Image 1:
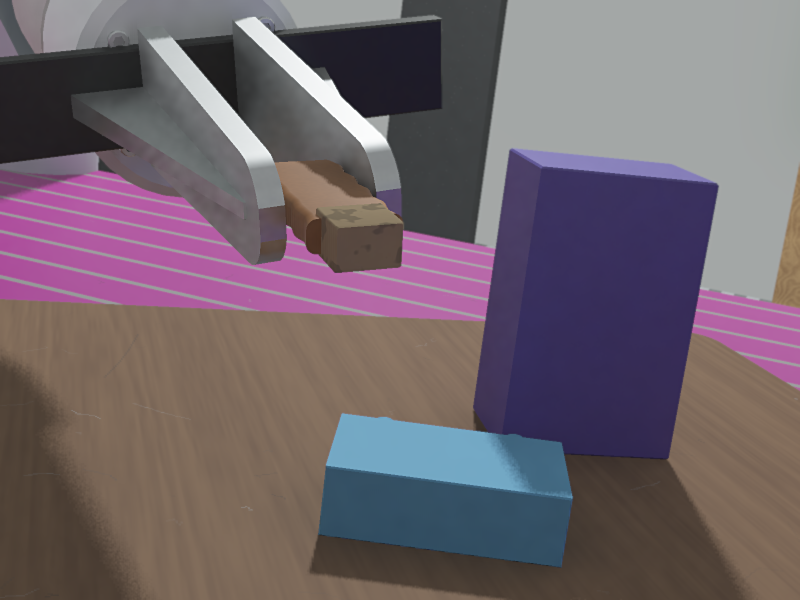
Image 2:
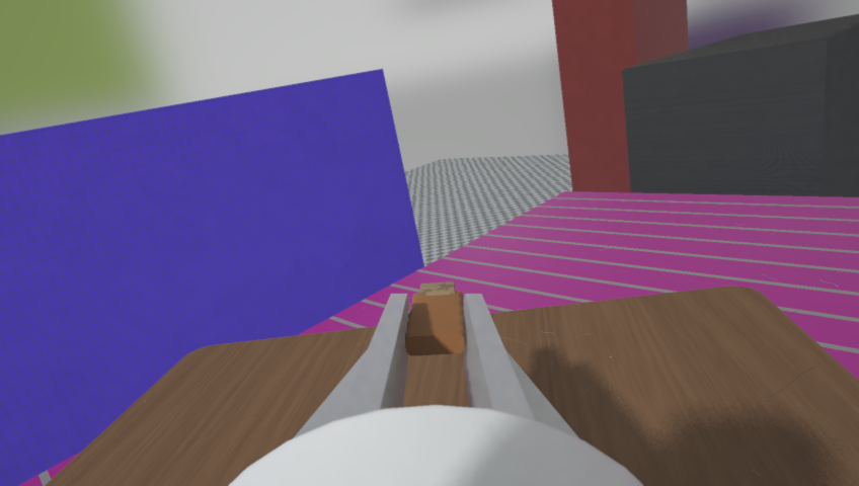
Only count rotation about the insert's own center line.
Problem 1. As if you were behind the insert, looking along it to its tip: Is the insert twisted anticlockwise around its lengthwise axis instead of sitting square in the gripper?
yes
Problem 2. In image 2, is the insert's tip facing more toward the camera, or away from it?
away
